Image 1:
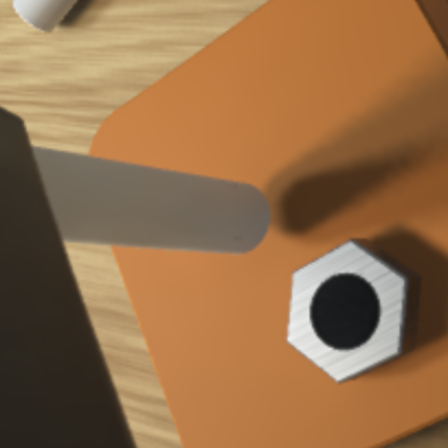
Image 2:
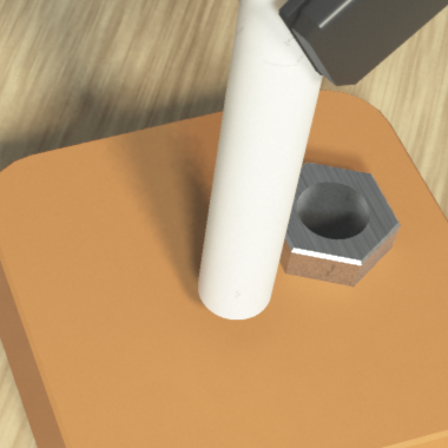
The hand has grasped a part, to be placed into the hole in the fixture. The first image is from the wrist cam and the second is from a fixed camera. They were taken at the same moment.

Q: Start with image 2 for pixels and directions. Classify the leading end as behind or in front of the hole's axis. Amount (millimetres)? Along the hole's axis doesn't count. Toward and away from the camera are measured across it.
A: 19 mm in front
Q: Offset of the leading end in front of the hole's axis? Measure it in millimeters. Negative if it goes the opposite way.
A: 19
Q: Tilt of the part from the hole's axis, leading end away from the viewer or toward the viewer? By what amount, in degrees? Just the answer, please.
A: 3 deg away
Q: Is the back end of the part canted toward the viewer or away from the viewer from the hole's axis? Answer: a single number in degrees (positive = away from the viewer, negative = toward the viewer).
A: -3
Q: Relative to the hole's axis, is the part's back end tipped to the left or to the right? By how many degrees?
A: 1 deg left
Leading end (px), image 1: (239, 218)
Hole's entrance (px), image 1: (344, 311)
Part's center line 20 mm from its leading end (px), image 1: (158, 208)
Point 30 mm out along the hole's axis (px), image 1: (240, 324)
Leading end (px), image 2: (234, 288)
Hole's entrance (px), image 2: (333, 210)
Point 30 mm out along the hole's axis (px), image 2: (376, 74)
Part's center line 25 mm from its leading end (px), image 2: (253, 187)
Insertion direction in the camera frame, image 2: [0.02, 0.58, 0.82]
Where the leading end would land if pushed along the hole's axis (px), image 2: (234, 289)
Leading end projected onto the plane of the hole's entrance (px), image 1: (240, 218)
